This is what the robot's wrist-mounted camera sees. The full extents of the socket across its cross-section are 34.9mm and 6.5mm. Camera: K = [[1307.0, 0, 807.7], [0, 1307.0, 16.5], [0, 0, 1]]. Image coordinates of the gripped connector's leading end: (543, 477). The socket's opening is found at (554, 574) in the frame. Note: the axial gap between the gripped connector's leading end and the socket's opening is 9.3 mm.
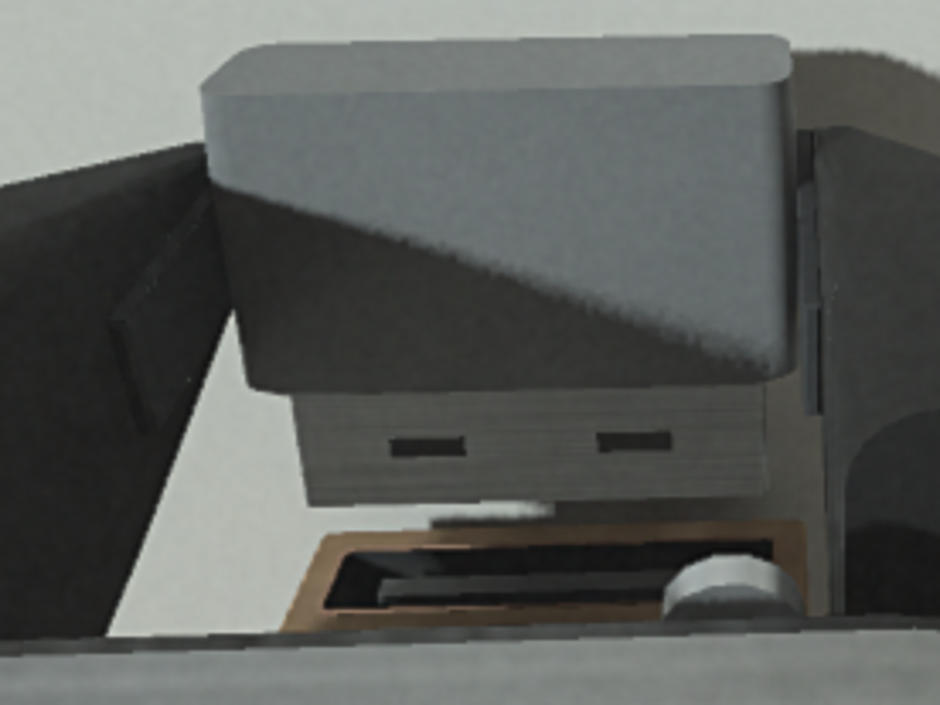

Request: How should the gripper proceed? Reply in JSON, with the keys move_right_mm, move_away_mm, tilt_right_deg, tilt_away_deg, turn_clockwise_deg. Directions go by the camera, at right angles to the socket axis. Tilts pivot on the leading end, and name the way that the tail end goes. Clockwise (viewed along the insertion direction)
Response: {"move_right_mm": 0.1, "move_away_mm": 0.0, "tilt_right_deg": 0, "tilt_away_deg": 0, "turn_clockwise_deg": 0}
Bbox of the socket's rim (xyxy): [319, 539, 773, 611]
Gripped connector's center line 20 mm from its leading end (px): (522, 245)
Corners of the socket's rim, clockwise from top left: (345, 551), (773, 539), (773, 597), (319, 611)
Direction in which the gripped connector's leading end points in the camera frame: [0.01, 0.95, 0.32]
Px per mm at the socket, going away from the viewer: 8.9
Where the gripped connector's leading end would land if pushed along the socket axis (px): (552, 574)
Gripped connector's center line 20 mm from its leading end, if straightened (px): (521, 246)
